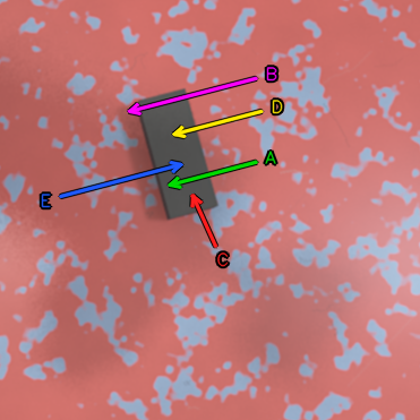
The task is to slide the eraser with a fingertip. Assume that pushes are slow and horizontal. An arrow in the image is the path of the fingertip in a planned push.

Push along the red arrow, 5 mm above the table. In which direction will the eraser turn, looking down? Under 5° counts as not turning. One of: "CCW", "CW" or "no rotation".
no rotation
